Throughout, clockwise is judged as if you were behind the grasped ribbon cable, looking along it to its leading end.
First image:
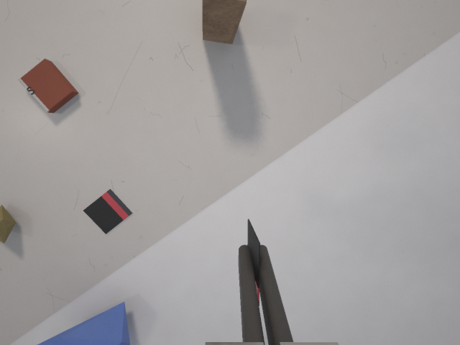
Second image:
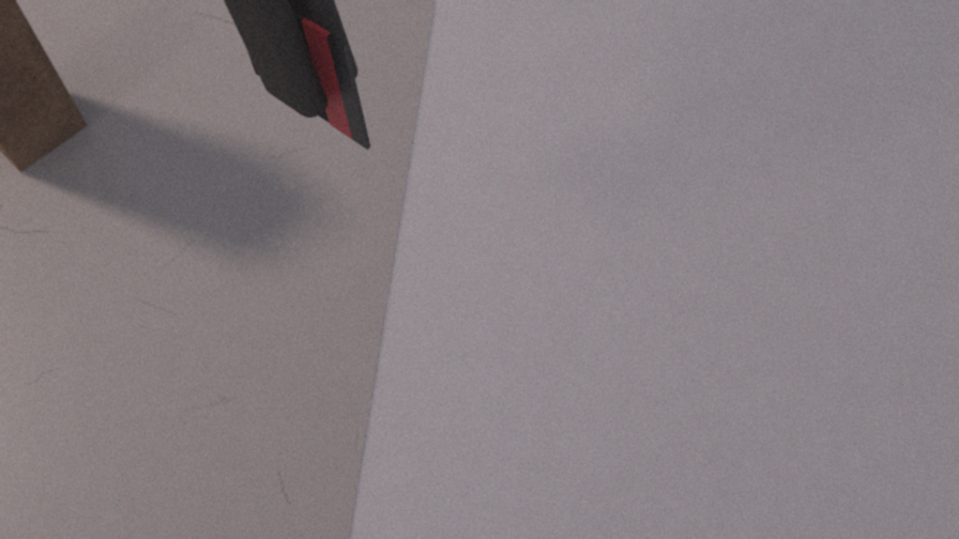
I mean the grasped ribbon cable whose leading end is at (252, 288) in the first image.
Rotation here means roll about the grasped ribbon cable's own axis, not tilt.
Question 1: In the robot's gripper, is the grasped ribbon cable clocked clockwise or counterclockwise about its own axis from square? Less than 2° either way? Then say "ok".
Counterclockwise
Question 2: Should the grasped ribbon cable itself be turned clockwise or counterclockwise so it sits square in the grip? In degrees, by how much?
6° clockwise
